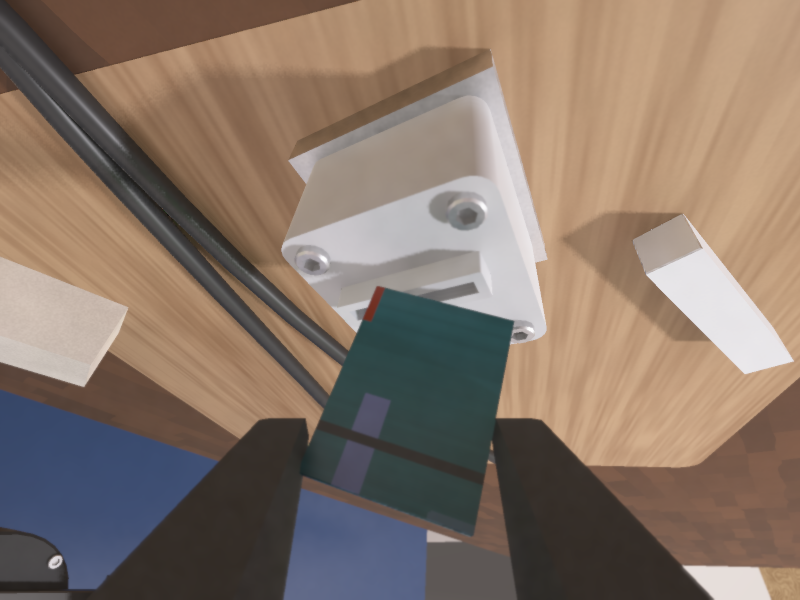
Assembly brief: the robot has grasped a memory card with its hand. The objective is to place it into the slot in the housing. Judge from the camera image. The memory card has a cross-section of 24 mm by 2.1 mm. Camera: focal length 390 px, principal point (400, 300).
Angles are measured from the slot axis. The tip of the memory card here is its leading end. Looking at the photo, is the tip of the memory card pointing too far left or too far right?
It's pointing too far right.
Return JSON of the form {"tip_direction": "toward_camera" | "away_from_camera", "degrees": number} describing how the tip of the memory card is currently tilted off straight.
{"tip_direction": "toward_camera", "degrees": 6}
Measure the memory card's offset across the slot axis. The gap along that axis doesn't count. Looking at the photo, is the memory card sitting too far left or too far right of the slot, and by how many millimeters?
Too far right, 5.8 mm
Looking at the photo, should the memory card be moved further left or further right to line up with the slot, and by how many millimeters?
Further left, 5.8 mm
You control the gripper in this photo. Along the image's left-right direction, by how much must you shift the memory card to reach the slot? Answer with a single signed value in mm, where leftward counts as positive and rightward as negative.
+5.8 mm
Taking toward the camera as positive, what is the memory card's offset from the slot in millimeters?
3.5 mm
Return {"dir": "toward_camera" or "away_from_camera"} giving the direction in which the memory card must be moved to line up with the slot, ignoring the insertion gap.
{"dir": "away_from_camera"}
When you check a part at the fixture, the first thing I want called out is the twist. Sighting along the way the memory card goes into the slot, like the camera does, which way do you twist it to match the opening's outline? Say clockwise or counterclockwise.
counterclockwise
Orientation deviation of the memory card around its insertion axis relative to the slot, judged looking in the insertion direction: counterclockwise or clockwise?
clockwise
